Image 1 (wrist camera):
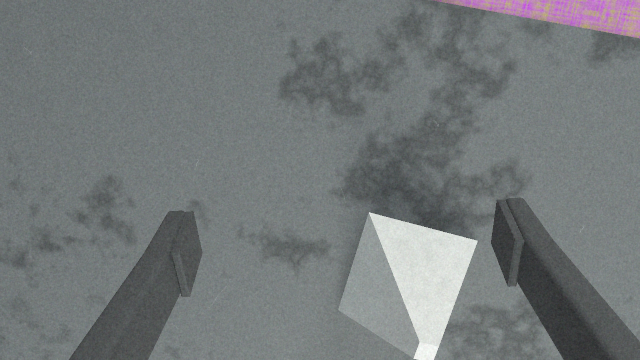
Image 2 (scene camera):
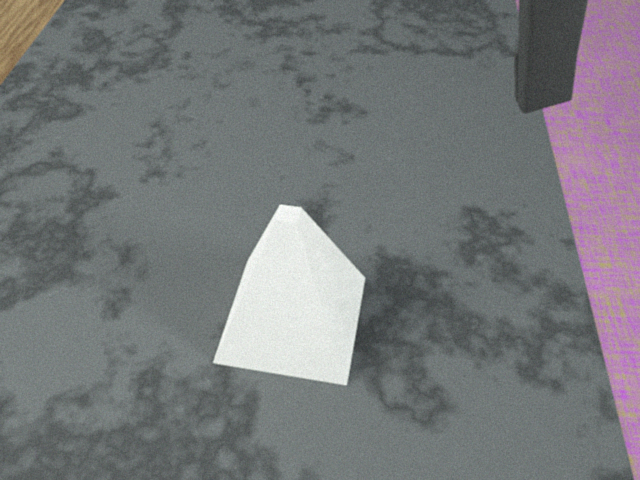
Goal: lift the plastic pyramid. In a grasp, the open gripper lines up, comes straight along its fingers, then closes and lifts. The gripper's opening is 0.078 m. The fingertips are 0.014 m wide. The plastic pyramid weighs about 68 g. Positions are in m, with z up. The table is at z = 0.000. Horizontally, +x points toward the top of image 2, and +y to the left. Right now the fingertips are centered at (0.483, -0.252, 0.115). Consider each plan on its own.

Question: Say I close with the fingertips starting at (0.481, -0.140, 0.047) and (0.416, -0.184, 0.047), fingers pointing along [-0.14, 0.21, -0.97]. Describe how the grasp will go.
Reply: It slips out as the fingers close.

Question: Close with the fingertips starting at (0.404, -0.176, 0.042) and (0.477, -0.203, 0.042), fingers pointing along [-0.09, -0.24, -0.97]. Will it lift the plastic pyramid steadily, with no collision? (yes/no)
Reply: yes

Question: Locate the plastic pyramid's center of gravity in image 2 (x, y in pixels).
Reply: (292, 292)

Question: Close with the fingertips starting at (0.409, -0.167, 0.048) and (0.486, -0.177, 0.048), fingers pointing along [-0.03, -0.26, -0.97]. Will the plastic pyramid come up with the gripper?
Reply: Yes

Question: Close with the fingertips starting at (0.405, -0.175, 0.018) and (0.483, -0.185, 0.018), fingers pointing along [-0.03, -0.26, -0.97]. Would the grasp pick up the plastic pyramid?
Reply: Yes

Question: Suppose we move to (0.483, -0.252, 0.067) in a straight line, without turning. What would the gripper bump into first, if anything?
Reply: Nothing

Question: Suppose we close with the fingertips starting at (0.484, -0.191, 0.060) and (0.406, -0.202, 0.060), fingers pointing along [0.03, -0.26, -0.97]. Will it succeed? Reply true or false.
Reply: false

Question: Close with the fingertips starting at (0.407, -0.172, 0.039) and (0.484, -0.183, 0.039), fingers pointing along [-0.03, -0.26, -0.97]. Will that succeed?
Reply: Yes

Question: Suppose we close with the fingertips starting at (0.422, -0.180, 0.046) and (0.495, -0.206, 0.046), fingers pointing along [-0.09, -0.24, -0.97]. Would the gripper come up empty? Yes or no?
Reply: No

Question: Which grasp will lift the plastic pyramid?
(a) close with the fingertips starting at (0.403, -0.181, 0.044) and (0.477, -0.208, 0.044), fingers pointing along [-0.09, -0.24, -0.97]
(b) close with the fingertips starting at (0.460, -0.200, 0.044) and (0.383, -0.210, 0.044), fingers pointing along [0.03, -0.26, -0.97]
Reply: (a)
